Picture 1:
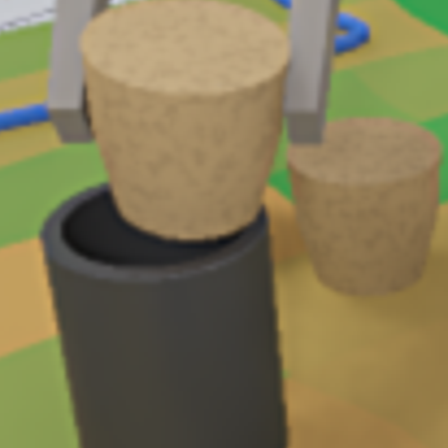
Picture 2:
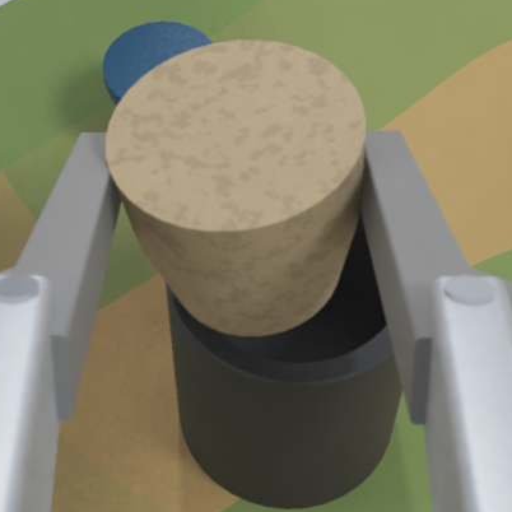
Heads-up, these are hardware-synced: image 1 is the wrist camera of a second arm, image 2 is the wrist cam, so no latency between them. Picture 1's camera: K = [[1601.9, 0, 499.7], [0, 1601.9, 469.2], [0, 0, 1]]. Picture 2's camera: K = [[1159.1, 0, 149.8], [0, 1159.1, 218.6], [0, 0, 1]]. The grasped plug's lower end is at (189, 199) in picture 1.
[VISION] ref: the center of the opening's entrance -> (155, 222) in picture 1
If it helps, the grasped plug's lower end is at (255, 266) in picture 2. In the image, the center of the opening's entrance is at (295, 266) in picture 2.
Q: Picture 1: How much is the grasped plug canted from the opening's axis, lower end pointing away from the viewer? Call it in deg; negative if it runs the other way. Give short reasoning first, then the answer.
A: Lower end at (189, 199)
20 mm back along its center line: (187, 92)
If it were straight, that would be at (175, 87)
The difference has a component of 5.0 px toward the viewer
At about 2.52 px/mm, that's 5.0 / 2.52 = 2.0 mm
Its top leans asin(2.0 / 20) = 6° that way, so its lower end points away from the viewer
Answer: +6
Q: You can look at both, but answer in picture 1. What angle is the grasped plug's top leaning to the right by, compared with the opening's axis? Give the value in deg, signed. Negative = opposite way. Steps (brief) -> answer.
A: Lower end at (189, 199)
20 mm back along its center line: (187, 92)
If it were straight, that would be at (175, 87)
The difference has a component of 11.0 px to the right
At about 6.33 px/mm, that's 11.0 / 6.33 = 1.7 mm
Its top leans asin(1.7 / 20) = 5° that way, so its lower end points to the left
Answer: +5
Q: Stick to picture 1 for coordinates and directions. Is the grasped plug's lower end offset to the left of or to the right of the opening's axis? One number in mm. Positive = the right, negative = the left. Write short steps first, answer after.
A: Lower end at (189, 199), opening at (155, 222)
Gap along the axis ≈ 3.3 mm
Pushed straight in, it lands at (191, 216)
Its miss has a component of 36.7 px to the right
Scale that way ≈ 6.02 px/mm
Offset = 36.7 / 6.02 = 6.1 mm
Answer: +6.1
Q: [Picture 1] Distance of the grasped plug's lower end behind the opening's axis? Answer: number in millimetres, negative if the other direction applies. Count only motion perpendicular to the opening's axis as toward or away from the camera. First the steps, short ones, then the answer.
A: Picture 1: lower end at (189, 199), opening at (155, 222)
Picture 2: lower end at (255, 266), opening at (295, 266)
Let g be the gap along the axis, d the offset away from picture 1's camera, and s the offset to the right in picture 1
s ≈ 6.1 mm
In picture 1 it looks 3.2 mm out along the axis: 0.89 g + 0.46 d - 0.01 s = 3.2
In picture 2 it looks -0.4 mm out along the axis: 0.54 g - 0.8 d - 0.26 s = -0.4
Solving: g = 3.3 mm, d = 0.7 mm
Answer: +0.7
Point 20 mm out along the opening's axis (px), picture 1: (139, 110)
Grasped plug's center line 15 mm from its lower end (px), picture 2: (244, 198)
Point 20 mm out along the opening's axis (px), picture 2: (301, 184)
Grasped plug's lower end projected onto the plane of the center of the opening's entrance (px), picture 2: (255, 278)
